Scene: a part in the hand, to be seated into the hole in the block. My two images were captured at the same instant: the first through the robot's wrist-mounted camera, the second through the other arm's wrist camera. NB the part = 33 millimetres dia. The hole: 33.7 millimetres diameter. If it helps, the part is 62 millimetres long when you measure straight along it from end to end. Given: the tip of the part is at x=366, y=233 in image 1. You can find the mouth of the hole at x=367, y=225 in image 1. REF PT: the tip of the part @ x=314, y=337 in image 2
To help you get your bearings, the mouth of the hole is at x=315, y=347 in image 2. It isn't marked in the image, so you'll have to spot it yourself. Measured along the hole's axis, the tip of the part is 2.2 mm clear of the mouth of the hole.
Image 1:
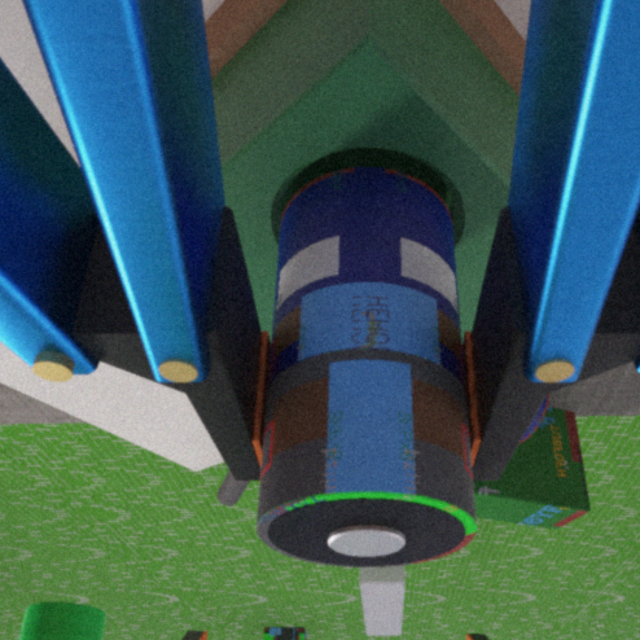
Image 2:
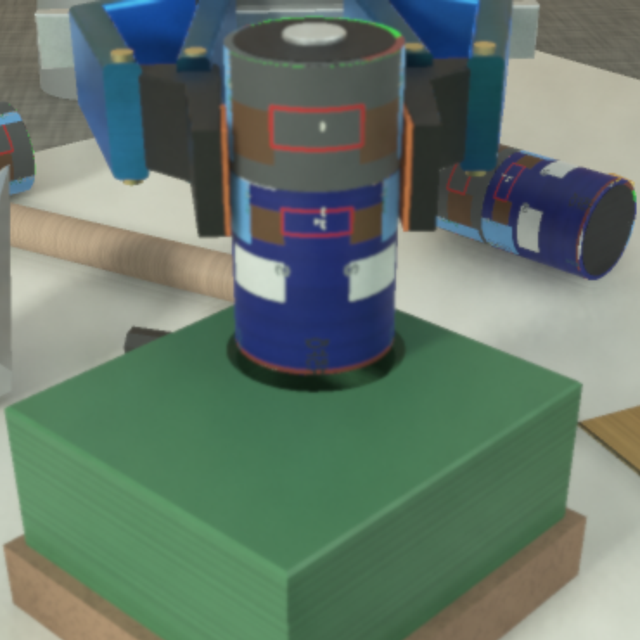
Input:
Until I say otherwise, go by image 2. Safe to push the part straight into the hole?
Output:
Yes. It's lined up and straight, so slide it straight in.
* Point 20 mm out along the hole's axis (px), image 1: x=368, y=308
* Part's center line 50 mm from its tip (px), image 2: x=314, y=98
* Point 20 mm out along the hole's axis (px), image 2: x=315, y=258
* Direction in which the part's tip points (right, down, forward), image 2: [0.00, 0.83, 0.55]
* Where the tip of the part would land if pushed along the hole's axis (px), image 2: x=314, y=346
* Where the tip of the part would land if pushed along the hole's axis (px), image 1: x=366, y=225
